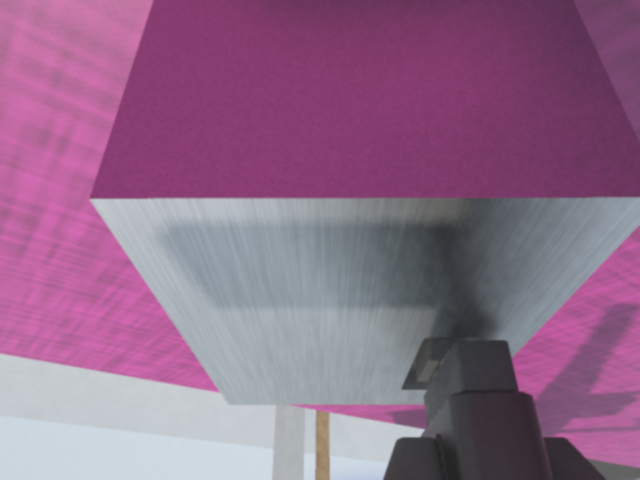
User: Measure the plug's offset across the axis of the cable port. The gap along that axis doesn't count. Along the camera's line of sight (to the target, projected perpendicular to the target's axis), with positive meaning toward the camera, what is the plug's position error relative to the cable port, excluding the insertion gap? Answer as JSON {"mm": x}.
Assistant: {"mm": 1.6}

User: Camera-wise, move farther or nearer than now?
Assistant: Farther

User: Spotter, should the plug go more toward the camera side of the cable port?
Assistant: No

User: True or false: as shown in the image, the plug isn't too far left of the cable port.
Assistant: True

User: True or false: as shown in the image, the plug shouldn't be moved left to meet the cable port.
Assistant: False

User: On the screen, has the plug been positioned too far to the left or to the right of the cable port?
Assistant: It has been positioned too far to the right.
